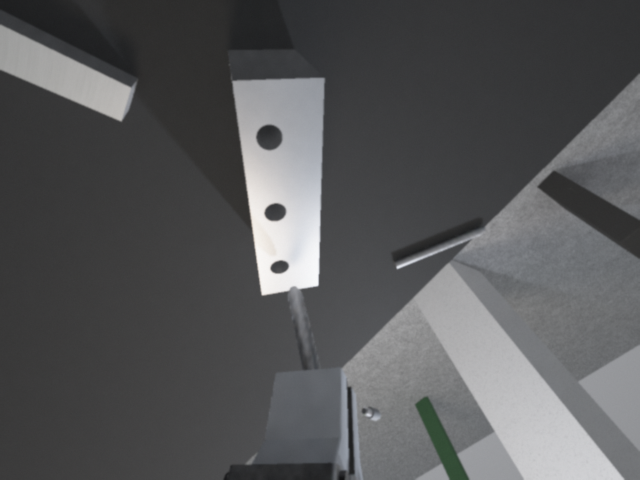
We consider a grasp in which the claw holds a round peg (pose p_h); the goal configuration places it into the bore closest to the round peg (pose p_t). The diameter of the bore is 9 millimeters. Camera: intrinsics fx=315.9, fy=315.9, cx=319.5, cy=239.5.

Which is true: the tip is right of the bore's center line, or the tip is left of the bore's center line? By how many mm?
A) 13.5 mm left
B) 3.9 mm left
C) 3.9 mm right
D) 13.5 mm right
C
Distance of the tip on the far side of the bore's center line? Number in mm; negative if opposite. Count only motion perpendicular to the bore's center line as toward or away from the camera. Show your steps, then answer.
Tip at [293, 288], bore at [279, 267]
Gap along the axis ≈ 8.9 mm
Pushed straight in, it lands at [290, 274]
Its miss has a component of 9.8 px away from the camera
Scale that way ≈ 1.5 px/mm
Offset = 9.8 / 1.5 = 6.5 mm
Final answer: 6.5
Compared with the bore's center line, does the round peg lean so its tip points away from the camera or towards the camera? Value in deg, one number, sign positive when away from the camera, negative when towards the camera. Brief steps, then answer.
If it were straight, the round peg would be seen about 49° from end-on
It's seen about 50° from end-on
Its back end leans 50 - 49 = 1° away from the camera, so its tip points towards the camera
Final answer: -1
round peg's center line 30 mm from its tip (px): [306, 347]
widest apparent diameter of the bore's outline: 20 px
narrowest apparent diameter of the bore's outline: 14 px
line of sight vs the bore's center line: 45 degrees
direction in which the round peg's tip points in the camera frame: [-0.23, -0.63, 0.74]
